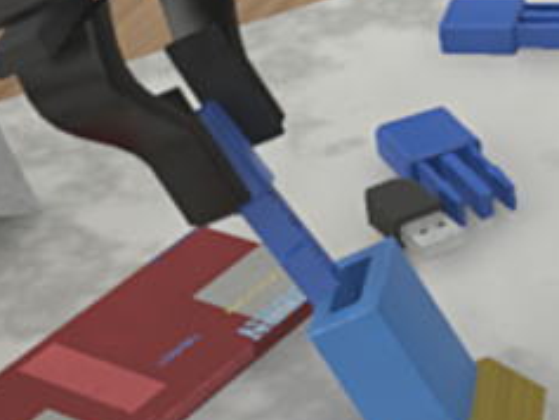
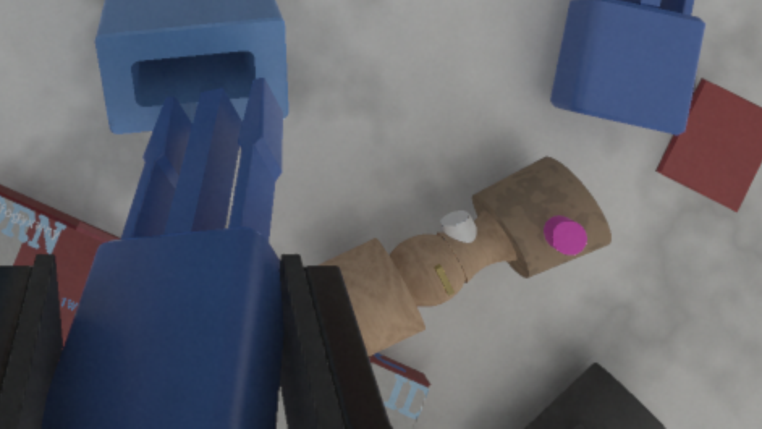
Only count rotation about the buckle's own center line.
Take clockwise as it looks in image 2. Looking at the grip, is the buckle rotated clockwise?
No
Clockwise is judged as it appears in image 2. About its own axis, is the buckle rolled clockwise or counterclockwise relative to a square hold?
Counterclockwise
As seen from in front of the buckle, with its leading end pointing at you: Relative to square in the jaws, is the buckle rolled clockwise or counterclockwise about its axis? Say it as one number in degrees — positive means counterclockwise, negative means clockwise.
-27.5
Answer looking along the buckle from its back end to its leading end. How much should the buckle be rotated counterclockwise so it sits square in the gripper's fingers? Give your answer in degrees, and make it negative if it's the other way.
-27.5
